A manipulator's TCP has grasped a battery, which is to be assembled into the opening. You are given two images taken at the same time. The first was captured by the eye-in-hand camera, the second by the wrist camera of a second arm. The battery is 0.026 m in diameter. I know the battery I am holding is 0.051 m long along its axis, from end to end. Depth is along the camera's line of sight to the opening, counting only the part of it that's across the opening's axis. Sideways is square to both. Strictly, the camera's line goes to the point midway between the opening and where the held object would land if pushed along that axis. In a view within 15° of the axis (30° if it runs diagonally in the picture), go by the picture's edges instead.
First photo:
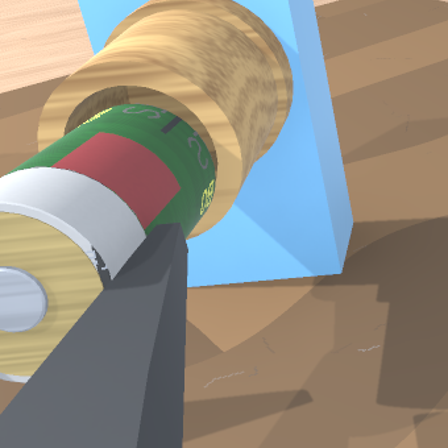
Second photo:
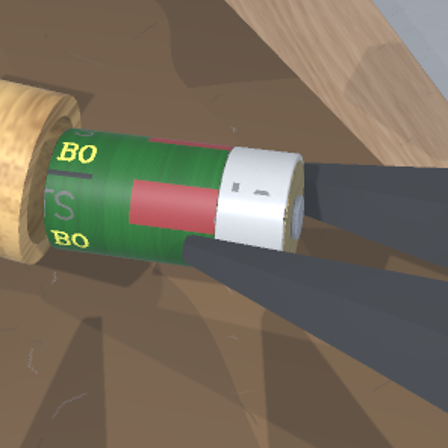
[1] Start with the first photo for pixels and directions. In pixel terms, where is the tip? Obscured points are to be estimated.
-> (144, 172)
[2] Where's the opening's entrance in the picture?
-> (141, 157)
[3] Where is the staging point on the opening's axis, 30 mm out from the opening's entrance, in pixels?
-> (75, 238)
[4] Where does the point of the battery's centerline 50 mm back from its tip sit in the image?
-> (12, 297)
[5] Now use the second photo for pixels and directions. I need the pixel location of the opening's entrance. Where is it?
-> (51, 179)
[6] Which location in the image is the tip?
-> (63, 187)
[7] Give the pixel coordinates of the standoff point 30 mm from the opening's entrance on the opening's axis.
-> (186, 212)
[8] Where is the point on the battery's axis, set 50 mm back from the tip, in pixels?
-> (294, 217)
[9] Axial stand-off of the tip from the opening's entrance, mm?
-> 2 mm
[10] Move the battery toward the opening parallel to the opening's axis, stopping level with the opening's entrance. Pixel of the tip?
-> (52, 185)
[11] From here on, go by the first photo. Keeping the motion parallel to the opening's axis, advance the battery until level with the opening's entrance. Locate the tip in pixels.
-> (148, 166)
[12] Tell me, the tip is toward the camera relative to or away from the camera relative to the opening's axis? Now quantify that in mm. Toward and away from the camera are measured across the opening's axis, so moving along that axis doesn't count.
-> away, 1 mm
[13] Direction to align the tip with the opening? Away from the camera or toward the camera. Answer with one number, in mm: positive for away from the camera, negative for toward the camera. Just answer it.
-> -1
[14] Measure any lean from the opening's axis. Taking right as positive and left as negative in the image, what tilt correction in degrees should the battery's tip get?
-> -4°
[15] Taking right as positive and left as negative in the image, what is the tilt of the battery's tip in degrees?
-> 4°
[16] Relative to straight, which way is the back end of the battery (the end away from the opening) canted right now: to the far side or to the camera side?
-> Camera side
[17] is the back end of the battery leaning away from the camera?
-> no
